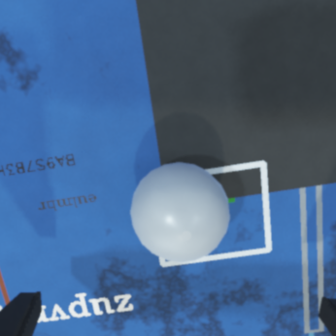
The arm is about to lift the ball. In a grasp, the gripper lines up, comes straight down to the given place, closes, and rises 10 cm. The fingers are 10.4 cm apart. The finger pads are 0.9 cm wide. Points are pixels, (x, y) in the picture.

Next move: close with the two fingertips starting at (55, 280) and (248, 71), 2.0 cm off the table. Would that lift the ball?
No.
